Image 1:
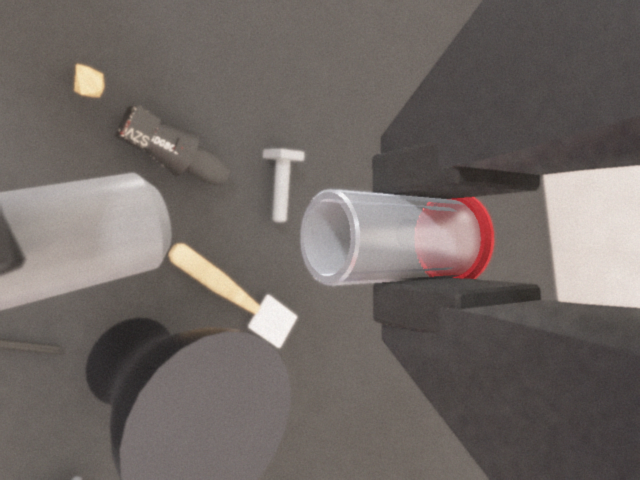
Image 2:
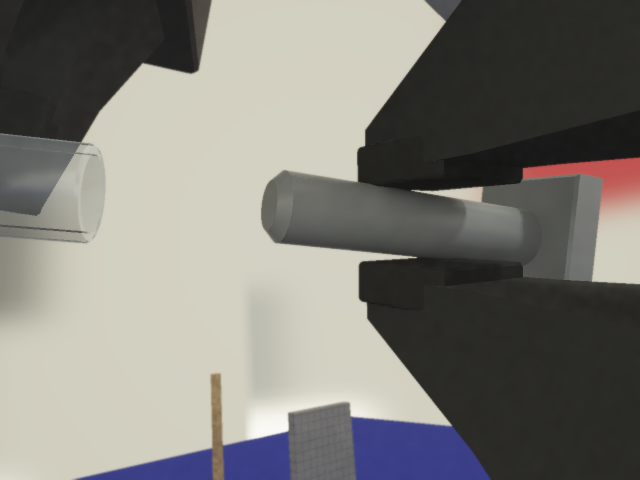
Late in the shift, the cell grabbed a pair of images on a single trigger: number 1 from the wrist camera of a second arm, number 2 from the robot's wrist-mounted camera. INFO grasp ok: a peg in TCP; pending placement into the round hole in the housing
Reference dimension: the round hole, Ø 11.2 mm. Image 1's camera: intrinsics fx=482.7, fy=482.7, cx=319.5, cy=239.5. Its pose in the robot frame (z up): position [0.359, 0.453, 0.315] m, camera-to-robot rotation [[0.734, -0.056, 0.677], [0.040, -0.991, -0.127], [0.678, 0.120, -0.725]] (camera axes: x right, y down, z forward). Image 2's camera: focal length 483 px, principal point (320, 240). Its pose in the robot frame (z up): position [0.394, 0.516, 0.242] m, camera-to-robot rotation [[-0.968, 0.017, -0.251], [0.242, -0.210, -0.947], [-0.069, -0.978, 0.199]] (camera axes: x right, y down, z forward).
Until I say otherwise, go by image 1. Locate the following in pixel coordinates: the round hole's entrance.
(325, 237)

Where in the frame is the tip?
(157, 218)

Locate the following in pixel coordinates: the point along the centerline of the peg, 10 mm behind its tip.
(62, 238)

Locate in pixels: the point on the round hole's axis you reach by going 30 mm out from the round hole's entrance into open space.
(108, 235)

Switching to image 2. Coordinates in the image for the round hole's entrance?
(93, 194)

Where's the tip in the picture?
(268, 205)

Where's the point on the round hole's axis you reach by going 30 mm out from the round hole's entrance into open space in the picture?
(301, 213)

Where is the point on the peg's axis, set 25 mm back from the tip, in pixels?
(410, 223)

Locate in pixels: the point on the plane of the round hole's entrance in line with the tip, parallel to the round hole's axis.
(89, 188)

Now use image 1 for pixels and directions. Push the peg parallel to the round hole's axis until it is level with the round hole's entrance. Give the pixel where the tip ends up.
(327, 223)

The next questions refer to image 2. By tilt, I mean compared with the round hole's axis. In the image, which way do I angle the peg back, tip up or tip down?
Tip down

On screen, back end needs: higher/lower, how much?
Higher, 1.9°

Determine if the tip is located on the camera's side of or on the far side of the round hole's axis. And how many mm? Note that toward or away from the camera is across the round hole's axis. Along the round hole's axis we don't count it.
2 mm to the camera's side

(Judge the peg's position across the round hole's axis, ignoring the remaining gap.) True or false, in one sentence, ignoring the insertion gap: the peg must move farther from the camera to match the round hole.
True, it must move farther from the camera.

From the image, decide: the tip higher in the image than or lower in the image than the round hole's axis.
higher

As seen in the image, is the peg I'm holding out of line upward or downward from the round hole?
upward

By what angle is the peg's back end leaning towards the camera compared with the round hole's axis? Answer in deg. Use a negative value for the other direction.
-13.4

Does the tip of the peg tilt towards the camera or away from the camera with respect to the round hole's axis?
towards

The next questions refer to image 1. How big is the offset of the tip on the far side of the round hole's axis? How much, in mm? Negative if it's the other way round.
0

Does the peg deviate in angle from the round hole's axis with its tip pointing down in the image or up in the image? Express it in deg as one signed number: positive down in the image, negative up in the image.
-13.5

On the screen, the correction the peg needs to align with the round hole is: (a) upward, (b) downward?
(b) downward

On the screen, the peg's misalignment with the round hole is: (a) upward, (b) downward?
(a) upward
